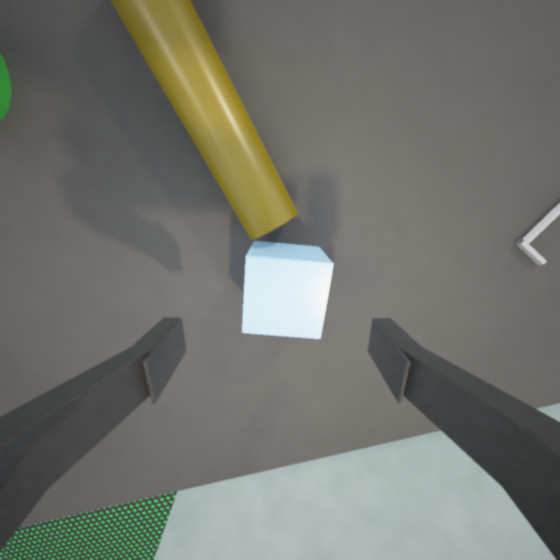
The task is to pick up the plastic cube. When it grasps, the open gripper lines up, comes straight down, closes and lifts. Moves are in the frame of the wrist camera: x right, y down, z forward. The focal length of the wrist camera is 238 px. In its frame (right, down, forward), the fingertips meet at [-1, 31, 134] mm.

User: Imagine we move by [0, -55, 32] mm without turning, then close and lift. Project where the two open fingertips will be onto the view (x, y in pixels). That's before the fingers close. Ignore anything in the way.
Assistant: [203, 245] and [352, 245]

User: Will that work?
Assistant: Yes
